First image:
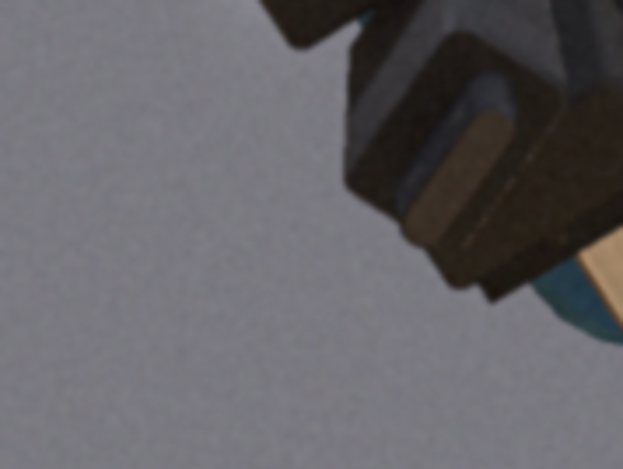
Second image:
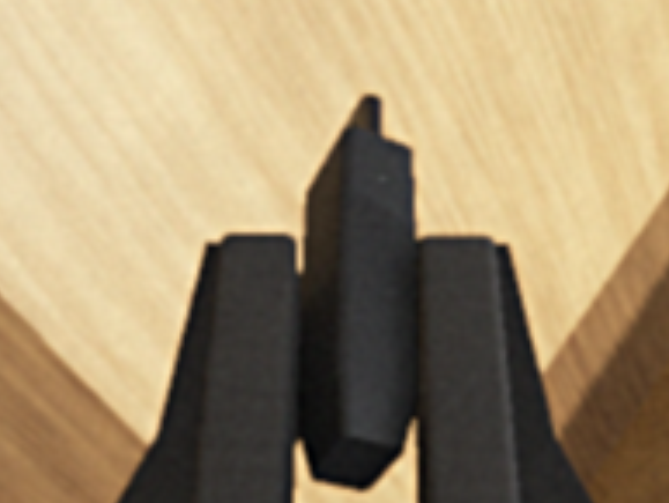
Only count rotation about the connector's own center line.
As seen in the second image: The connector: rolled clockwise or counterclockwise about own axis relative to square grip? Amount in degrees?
23 degrees clockwise
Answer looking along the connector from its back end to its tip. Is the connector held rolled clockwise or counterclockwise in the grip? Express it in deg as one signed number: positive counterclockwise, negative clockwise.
-23
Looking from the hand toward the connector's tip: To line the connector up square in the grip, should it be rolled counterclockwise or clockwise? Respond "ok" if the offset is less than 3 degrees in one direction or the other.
Counterclockwise
